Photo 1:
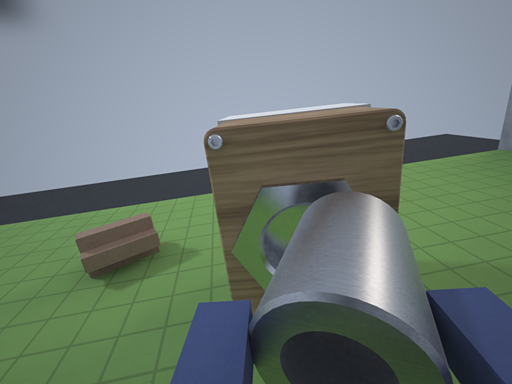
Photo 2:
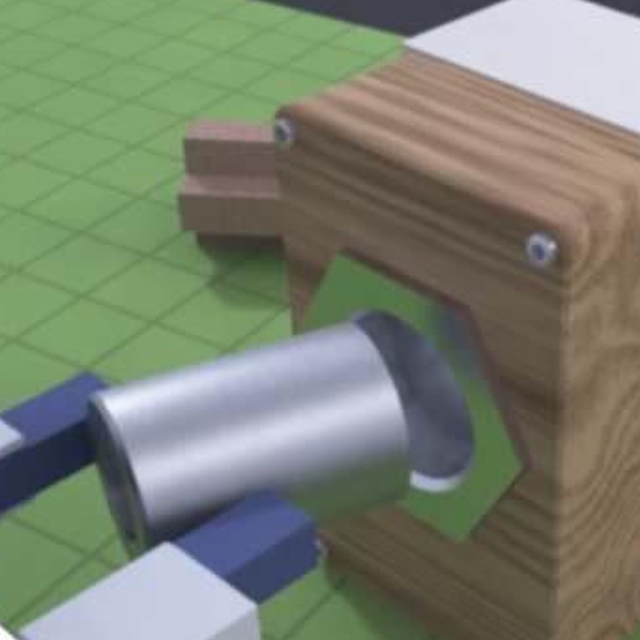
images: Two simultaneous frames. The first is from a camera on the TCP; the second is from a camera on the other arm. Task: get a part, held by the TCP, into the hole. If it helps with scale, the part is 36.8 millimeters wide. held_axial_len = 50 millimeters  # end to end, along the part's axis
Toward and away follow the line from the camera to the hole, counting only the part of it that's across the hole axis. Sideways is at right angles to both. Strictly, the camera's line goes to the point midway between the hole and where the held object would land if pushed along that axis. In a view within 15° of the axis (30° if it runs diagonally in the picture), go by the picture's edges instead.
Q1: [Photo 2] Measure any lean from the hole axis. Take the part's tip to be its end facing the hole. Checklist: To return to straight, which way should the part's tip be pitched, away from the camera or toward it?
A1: The tip should be pitched 14° away from the camera.
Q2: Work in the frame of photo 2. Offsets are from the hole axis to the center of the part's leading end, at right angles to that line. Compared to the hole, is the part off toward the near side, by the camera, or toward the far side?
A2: Toward the near side, 20 mm.
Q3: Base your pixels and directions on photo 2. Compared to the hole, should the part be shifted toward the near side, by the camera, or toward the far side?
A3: Toward the far side, 20 mm.
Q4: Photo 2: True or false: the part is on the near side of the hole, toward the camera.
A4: True
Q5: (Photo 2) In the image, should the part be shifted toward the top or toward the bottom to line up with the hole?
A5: Toward the bottom
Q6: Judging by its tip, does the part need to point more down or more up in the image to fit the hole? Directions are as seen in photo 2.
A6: up
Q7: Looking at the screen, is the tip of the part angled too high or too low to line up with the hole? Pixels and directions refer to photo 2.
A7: Too low
